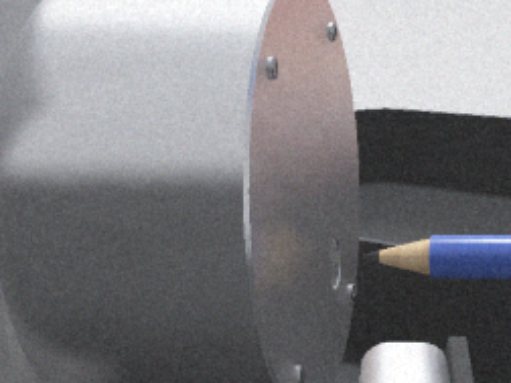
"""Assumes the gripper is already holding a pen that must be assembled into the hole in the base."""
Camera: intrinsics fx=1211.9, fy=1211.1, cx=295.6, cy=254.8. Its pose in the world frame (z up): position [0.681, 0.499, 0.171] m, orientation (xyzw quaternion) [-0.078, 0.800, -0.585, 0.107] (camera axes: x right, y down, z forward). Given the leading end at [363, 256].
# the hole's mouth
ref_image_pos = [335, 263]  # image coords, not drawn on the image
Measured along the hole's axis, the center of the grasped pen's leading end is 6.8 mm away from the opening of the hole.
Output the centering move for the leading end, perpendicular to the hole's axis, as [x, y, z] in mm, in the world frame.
[0.0, 2.7, -0.8]
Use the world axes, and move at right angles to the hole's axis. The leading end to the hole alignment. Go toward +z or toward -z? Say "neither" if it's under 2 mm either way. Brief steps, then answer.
Move toward the bottom of the picture ≈ 1.6 mm, along [0.00, 0.31, -0.95]
Move away from the viewer ≈ -2.3 mm, along [0.00, -0.95, -0.31]
z: 1.6 × -0.95 + -2.3 × -0.31 = -0.8 mm
=> neither
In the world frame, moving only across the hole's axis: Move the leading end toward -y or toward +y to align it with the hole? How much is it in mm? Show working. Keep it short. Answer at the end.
Move toward the bottom of the picture ≈ 1.6 mm, along [0.00, 0.31, -0.95]
Move away from the viewer ≈ -2.3 mm, along [0.00, -0.95, -0.31]
y: 1.6 × 0.31 + -2.3 × -0.95 = 2.7 mm
=> +y, 2.7 mm
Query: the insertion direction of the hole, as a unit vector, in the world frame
[1.00, 0.00, 0.00]
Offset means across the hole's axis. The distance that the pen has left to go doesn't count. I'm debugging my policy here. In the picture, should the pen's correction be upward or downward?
Downward
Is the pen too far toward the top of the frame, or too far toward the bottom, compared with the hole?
Too far toward the top
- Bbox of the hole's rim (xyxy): [329, 239, 340, 287]
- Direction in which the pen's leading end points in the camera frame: [-0.96, 0.00, 0.27]
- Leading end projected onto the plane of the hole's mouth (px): [337, 256]
